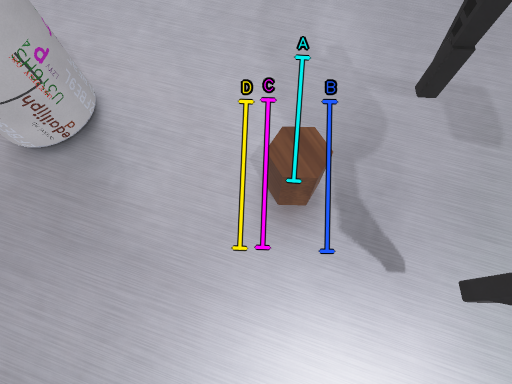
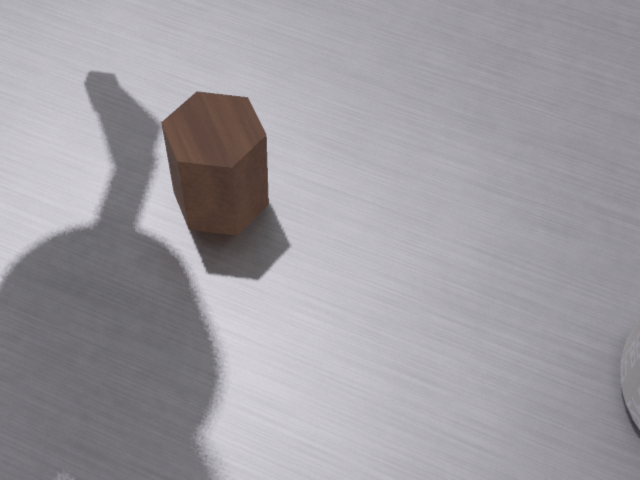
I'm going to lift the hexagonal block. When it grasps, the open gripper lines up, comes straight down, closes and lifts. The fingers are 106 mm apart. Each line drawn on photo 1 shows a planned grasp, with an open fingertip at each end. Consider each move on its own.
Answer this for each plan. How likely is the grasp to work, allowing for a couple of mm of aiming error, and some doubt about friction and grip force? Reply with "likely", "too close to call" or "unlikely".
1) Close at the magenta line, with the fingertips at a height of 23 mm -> unlikely
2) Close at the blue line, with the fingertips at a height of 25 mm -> unlikely
